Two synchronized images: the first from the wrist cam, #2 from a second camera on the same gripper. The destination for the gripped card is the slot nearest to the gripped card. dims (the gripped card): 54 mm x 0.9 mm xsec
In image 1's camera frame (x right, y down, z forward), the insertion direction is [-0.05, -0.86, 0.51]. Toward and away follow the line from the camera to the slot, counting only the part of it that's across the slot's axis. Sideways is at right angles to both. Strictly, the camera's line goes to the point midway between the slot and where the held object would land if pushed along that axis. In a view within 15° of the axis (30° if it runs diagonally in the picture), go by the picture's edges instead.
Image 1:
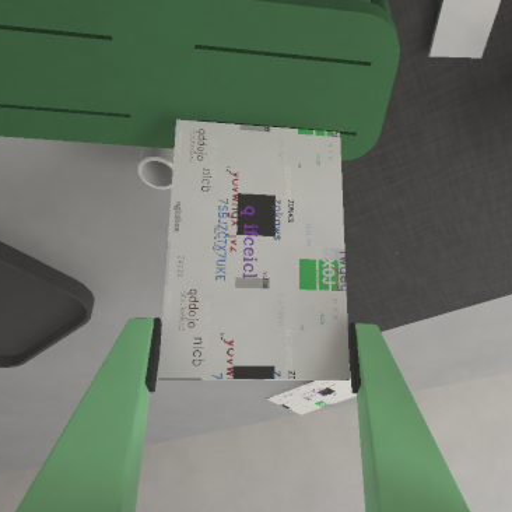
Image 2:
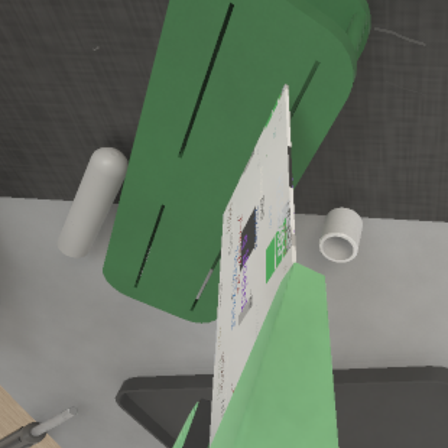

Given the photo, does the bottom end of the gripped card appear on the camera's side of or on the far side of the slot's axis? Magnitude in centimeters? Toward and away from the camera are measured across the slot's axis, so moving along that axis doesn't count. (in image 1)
camera's side, 0.48 cm
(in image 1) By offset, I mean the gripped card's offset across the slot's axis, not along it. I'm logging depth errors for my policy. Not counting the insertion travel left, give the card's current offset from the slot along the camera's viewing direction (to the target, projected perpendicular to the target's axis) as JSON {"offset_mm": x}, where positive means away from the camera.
{"offset_mm": -4.8}
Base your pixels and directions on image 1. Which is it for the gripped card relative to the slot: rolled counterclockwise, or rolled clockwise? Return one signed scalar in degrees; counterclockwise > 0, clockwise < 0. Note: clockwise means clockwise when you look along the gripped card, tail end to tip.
0
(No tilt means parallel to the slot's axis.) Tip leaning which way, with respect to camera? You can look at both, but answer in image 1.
Toward the camera.
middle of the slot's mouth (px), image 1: x=280, y=128
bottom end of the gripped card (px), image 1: x=260, y=126
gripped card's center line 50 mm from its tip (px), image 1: x=258, y=264
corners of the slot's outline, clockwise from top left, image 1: x=204, y=120, x=353, y=132, x=353, y=135, x=204, y=123
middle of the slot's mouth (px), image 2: x=280, y=136
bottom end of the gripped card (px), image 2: x=252, y=156
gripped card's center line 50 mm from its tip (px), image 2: x=249, y=286
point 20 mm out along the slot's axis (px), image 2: x=263, y=172
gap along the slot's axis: 0.69 cm
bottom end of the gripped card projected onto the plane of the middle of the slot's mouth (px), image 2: x=258, y=145
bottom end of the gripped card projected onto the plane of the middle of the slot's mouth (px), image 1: x=260, y=114
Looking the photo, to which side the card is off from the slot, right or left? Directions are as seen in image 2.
Left
